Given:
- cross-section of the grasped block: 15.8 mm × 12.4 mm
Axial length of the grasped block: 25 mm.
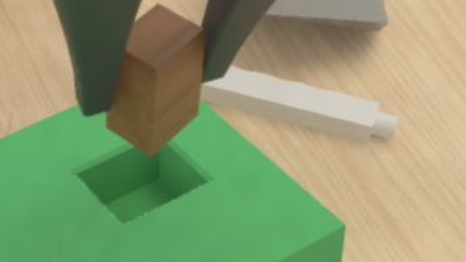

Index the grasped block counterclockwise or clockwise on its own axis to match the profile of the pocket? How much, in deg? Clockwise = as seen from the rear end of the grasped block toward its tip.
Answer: Clockwise, 16°
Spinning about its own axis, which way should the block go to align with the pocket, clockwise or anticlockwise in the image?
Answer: It should go clockwise.
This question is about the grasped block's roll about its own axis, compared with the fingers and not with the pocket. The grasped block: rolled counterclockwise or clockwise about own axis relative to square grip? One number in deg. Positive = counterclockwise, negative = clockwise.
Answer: 28
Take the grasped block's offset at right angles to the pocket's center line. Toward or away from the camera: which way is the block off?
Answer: Toward the camera
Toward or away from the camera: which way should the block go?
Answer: Away from the camera
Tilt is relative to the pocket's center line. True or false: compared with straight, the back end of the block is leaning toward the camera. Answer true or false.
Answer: true
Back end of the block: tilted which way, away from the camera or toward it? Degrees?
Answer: Toward the camera, 7°
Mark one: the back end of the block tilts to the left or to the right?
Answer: right
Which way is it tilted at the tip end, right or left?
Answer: left
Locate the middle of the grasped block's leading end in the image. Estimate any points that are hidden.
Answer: [152, 122]
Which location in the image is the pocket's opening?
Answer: [141, 174]
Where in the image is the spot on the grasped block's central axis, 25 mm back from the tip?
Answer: [157, 36]
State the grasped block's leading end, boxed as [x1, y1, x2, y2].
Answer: [108, 91, 195, 156]
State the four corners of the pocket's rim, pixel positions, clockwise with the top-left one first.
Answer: [75, 171], [158, 132], [208, 178], [122, 221]
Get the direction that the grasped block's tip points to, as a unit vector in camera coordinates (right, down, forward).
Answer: [0.00, 0.68, 0.73]
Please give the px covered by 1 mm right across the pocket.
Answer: 4.5
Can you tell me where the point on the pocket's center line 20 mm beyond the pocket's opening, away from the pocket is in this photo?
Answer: [138, 106]
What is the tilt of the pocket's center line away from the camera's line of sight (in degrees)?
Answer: 47°
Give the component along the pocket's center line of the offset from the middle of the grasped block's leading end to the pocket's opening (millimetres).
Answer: 18 mm
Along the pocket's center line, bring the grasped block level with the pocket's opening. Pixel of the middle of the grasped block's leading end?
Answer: [153, 183]
